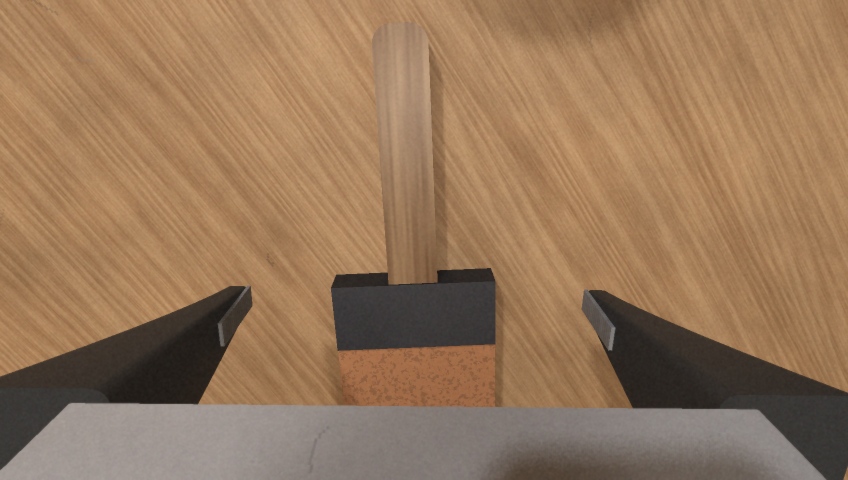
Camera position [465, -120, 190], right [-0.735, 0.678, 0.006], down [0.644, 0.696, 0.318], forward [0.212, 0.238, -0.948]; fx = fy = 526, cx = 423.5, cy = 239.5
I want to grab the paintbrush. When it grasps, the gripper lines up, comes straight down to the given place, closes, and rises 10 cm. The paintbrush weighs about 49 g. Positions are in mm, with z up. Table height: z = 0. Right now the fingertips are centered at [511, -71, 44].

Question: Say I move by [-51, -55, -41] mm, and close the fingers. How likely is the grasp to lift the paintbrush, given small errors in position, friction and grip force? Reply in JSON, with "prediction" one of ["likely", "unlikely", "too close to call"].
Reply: {"prediction": "likely"}

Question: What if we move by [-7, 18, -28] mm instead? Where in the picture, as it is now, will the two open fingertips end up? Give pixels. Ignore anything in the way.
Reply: [327, 282] and [605, 286]

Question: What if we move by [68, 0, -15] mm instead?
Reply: [138, 396] and [418, 398]

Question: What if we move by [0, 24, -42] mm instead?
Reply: [332, 293] and [589, 296]
